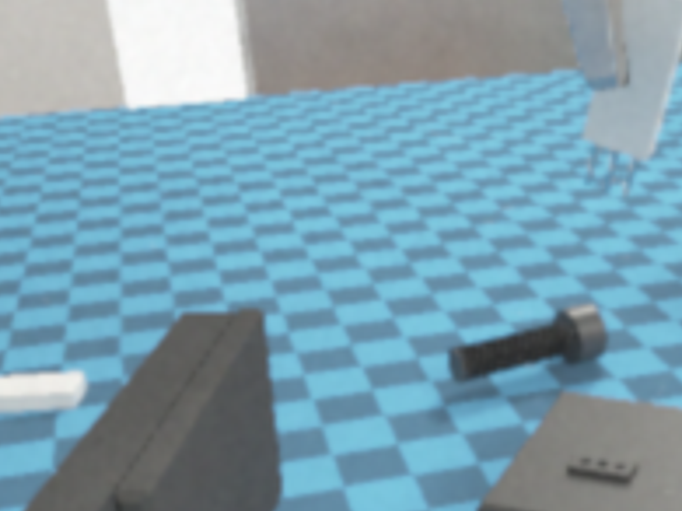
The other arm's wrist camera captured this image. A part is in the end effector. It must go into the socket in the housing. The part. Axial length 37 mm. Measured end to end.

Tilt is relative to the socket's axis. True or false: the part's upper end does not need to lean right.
true
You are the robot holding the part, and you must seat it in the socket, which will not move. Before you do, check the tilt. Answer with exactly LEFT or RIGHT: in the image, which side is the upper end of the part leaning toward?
RIGHT
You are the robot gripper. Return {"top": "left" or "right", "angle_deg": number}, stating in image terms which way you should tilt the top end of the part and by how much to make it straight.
{"top": "left", "angle_deg": 12}
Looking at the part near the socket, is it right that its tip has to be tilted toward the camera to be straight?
Yes
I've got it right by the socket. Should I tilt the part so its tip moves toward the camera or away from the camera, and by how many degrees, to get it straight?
Tip toward the camera, 15°
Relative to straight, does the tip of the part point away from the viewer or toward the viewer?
away
